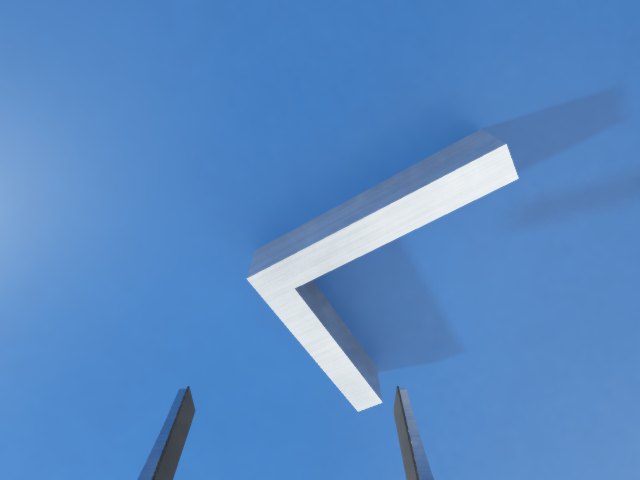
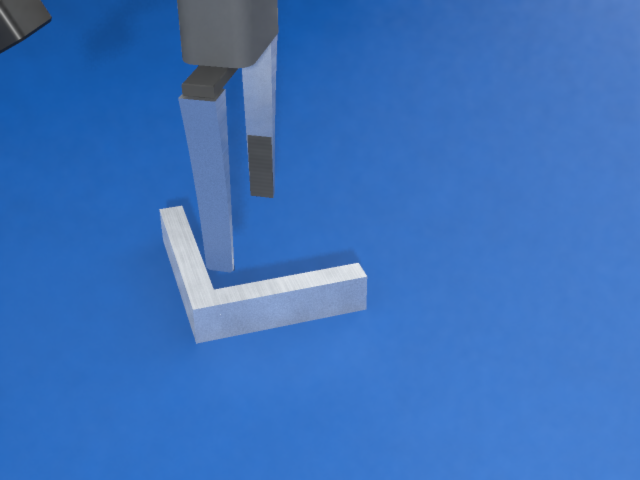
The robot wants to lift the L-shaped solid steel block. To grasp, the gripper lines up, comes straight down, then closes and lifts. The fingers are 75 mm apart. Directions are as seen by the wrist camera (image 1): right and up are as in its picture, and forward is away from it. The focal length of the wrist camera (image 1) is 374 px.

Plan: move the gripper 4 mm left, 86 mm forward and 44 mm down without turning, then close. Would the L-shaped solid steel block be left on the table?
Yes.
